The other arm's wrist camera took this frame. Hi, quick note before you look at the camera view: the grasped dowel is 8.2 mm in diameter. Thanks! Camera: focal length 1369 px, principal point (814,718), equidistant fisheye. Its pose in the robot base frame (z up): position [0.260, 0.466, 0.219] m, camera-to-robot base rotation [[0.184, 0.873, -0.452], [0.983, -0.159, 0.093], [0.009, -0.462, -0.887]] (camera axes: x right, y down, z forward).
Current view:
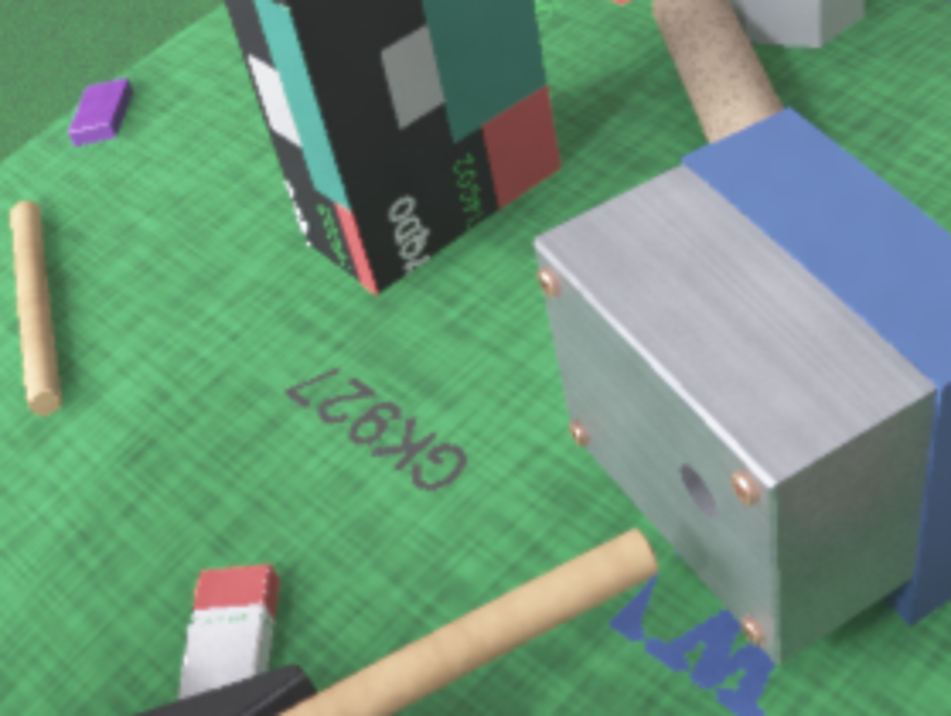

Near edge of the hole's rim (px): (707,486)
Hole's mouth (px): (698,491)
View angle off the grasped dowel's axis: 78 deg
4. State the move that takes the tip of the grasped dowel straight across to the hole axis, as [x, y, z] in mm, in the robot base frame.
[-0.1, -0.1, 6.8]
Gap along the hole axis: 11 mm
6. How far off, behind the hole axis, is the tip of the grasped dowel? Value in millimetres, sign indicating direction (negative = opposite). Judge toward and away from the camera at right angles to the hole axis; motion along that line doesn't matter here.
6
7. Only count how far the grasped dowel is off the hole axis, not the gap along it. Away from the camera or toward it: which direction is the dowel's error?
Away from the camera.
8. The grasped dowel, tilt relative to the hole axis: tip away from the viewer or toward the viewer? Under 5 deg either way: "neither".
neither
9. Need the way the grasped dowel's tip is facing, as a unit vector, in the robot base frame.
[-0.38, 0.93, -0.01]
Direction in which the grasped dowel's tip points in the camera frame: [0.84, -0.47, 0.26]
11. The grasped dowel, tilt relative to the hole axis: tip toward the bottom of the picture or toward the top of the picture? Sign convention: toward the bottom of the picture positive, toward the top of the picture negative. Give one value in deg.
5
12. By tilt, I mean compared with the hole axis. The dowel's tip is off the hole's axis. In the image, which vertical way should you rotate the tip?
Up
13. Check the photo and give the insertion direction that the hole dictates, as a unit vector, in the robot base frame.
[-0.46, 0.89, 0.00]
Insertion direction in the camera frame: [0.79, -0.54, 0.29]
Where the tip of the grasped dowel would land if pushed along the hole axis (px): (701,517)
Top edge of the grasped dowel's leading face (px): (635,528)
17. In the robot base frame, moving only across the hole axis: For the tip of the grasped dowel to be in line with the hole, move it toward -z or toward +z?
+z
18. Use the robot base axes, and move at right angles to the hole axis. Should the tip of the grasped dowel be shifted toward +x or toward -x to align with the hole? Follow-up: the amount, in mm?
0 mm
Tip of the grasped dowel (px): (647,550)
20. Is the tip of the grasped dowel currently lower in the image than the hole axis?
Yes
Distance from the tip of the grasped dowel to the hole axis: 7 mm
